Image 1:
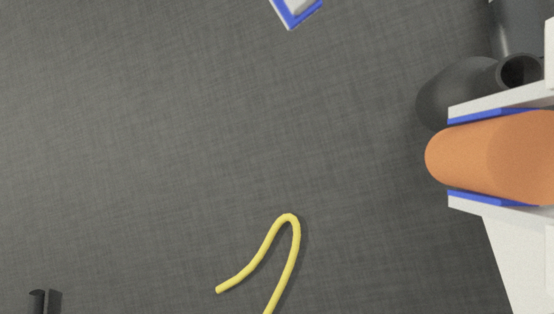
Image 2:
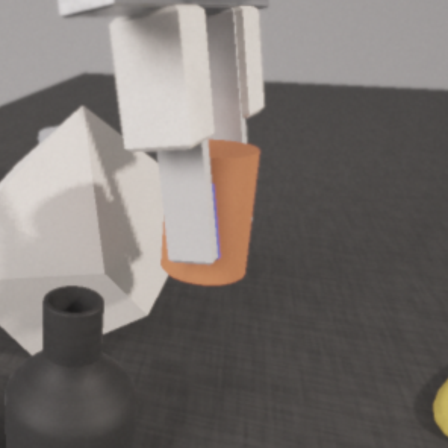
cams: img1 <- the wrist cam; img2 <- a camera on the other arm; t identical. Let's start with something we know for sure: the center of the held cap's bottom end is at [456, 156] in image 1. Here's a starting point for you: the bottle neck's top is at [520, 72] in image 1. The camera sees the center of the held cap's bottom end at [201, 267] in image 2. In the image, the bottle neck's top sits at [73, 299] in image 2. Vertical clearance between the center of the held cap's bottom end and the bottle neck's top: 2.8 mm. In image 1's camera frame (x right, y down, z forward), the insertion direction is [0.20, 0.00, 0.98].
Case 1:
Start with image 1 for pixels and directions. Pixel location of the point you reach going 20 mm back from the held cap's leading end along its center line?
[500, 157]
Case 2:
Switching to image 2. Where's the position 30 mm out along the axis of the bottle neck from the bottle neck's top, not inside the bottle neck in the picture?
[76, 179]
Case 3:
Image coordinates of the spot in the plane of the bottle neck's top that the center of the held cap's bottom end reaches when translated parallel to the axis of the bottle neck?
[200, 277]
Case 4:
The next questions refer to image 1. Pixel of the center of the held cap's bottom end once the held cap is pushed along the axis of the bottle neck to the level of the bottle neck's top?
[452, 156]
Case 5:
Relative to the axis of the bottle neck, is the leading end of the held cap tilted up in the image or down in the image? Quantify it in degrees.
1.0° up
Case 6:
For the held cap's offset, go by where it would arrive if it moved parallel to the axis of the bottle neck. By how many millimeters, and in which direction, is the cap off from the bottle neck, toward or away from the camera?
27.6 mm toward the camera
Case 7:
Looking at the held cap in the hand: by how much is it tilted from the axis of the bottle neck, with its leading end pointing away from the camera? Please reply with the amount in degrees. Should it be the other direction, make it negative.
-1.7
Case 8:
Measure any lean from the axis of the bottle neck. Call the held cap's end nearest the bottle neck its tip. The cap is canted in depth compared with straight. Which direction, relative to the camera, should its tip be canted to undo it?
Away from the camera
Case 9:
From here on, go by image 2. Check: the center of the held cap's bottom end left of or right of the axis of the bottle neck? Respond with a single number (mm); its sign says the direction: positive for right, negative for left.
30.8
